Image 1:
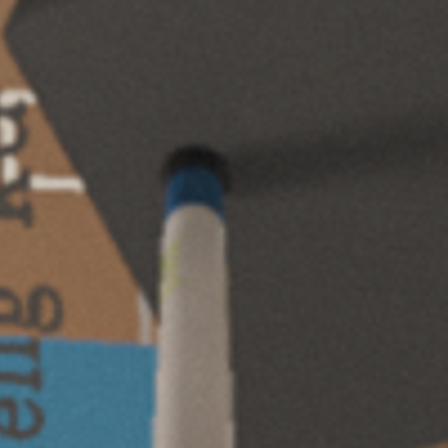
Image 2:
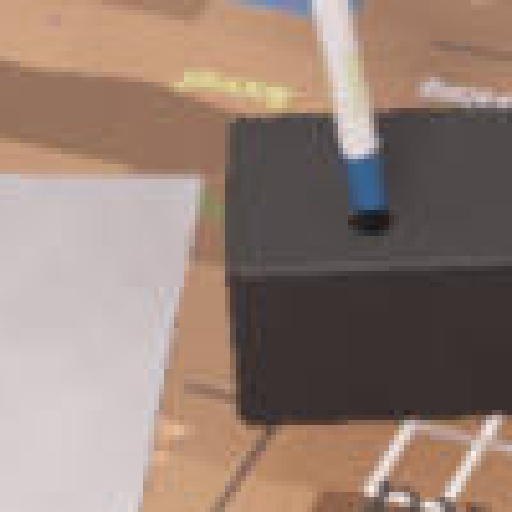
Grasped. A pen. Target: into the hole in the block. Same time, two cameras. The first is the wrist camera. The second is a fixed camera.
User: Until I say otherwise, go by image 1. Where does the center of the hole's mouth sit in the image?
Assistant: (196, 176)

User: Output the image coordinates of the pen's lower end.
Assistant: (194, 190)

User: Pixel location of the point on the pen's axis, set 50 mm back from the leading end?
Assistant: (193, 374)

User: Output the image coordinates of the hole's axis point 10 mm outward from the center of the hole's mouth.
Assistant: (189, 217)

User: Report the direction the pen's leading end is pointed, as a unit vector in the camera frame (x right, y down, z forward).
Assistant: [0.02, -0.29, 0.96]

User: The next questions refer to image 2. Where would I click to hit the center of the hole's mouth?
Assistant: (371, 220)

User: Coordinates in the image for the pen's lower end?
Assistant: (371, 206)

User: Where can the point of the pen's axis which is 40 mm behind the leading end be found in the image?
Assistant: (337, 34)

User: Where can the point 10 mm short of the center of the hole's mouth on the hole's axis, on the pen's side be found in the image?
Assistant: (369, 182)

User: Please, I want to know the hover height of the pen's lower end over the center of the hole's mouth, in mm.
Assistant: 4 mm

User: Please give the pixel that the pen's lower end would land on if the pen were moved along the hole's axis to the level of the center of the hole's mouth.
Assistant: (371, 220)

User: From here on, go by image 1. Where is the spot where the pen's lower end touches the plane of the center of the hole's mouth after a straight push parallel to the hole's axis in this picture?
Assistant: (196, 176)

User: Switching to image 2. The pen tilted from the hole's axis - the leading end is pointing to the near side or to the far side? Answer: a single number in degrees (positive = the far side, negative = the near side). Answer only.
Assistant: -9.2

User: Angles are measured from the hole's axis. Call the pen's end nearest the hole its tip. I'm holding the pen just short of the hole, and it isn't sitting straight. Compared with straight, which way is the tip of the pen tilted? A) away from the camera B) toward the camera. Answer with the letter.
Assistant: B

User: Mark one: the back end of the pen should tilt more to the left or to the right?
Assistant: right
